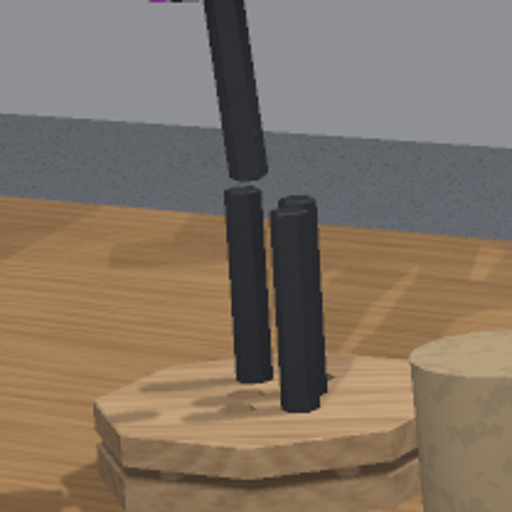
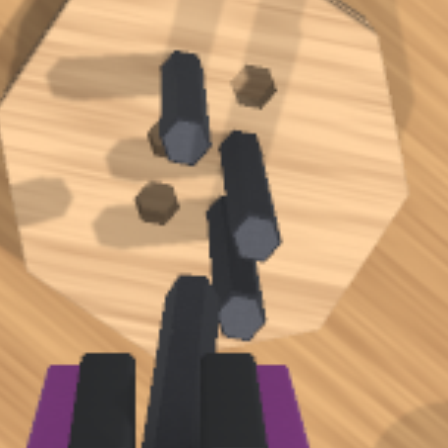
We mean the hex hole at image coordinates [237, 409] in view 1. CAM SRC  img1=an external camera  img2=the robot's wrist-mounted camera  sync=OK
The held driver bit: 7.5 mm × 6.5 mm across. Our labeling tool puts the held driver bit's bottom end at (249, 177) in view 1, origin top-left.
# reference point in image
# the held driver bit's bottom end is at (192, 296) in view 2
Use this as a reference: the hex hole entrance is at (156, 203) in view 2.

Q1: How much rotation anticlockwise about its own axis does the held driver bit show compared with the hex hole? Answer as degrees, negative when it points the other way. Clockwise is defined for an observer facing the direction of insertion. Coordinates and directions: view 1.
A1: 11

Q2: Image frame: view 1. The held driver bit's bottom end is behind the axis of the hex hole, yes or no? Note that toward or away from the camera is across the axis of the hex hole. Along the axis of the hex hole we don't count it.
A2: Yes

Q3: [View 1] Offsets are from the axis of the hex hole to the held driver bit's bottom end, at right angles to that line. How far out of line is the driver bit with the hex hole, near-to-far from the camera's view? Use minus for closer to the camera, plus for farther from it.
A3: +3.2 mm

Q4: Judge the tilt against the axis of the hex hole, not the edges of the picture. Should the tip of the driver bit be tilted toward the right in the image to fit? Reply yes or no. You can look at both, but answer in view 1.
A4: no

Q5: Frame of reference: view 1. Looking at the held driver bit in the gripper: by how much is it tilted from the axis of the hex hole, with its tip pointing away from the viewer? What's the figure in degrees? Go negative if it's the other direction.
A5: 6
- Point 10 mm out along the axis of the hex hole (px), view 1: (233, 358)
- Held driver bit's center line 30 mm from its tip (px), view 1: (226, 22)
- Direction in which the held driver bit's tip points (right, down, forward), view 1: [0.11, 0.93, 0.36]
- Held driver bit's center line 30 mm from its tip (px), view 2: (176, 437)
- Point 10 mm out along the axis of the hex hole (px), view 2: (156, 225)
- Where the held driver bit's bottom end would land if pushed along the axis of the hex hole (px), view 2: (187, 185)
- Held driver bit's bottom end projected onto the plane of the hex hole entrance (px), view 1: (263, 403)
